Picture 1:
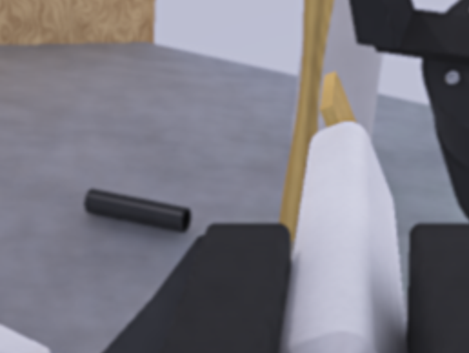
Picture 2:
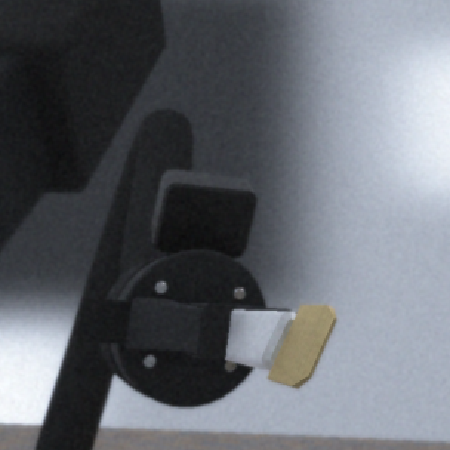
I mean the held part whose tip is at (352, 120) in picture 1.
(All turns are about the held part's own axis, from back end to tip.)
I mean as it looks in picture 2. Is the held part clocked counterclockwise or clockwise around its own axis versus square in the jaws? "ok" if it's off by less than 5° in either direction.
clockwise
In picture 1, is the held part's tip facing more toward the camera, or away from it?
away
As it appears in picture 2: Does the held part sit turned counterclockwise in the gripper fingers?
no
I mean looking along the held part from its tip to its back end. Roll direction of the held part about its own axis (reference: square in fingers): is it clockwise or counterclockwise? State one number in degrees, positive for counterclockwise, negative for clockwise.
-21
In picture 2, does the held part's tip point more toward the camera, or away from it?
toward
